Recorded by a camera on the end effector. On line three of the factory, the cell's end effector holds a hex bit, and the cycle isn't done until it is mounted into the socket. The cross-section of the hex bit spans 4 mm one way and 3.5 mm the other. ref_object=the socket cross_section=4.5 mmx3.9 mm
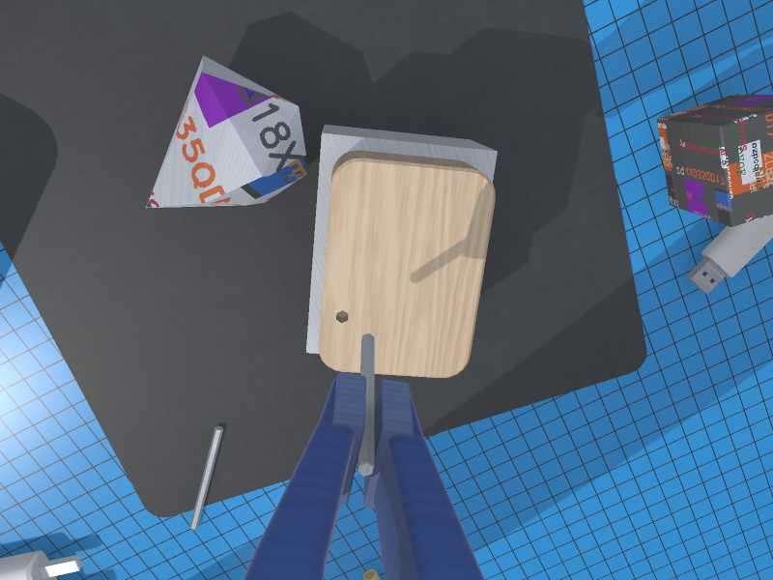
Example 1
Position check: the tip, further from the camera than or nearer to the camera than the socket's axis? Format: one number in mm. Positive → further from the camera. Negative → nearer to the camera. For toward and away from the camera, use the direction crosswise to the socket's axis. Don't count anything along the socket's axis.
-0.4
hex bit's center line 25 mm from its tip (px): [367, 384]
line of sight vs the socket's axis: 21°
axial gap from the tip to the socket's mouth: 20.6 mm
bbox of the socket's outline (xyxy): [336, 310, 348, 322]
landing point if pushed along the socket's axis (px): [365, 314]
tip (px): [367, 338]
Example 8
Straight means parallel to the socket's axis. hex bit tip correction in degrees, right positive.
-3
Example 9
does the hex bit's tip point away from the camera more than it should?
no
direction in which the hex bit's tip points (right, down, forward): [-0.02, -0.41, 0.91]
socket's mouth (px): [342, 316]
